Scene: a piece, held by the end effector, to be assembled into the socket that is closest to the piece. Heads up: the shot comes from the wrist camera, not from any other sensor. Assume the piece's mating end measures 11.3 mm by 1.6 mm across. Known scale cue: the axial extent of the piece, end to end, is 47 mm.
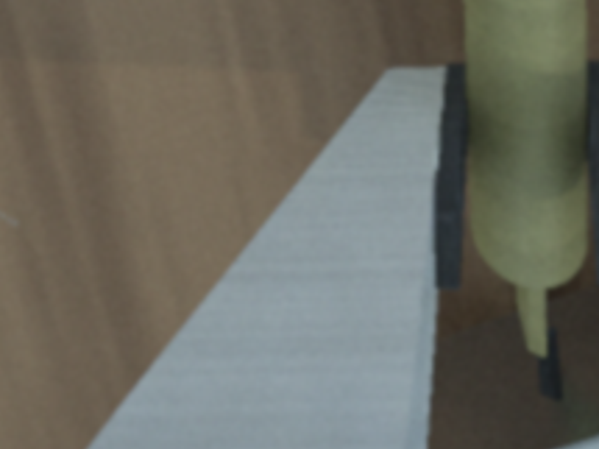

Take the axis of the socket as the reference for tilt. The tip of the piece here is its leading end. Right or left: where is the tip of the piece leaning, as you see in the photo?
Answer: left
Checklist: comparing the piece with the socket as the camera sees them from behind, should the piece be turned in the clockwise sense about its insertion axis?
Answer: Yes
